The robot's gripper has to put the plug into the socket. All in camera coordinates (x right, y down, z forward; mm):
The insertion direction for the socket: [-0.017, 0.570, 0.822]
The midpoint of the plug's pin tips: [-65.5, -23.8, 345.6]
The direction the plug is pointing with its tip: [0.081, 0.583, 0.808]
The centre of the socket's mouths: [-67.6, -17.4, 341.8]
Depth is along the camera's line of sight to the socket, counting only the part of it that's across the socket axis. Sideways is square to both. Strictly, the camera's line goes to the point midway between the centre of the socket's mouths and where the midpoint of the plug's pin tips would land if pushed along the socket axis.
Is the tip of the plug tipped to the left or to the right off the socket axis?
Right
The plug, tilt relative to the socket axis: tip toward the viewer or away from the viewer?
Toward
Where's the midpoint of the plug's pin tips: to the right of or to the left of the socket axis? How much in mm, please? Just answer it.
Right, 4.1 mm
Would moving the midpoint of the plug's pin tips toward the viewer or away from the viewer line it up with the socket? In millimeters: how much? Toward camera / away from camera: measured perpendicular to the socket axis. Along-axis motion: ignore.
Toward, 6.5 mm
